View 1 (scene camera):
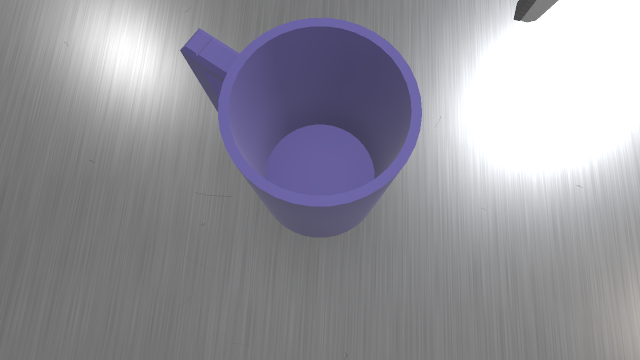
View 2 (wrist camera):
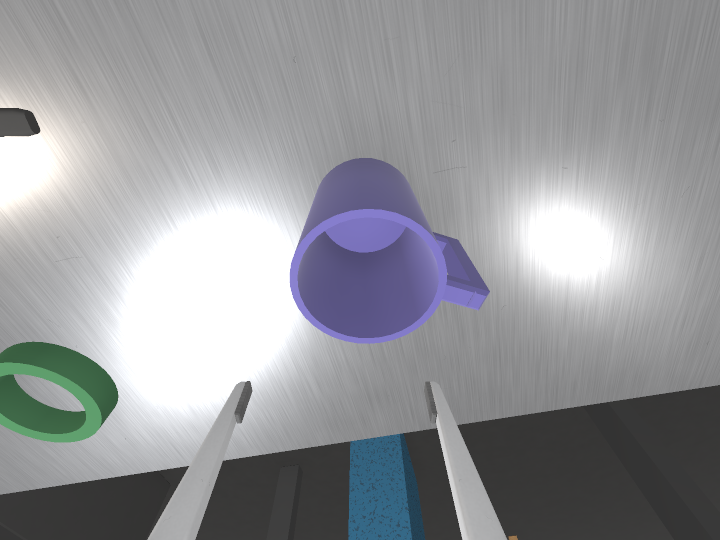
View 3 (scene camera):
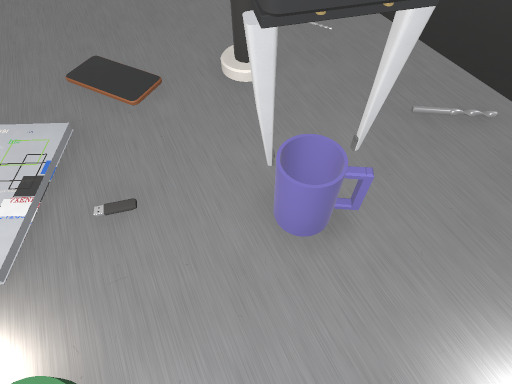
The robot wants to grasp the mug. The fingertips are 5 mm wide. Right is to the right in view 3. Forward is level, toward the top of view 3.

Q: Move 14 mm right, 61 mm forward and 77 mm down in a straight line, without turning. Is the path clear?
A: No
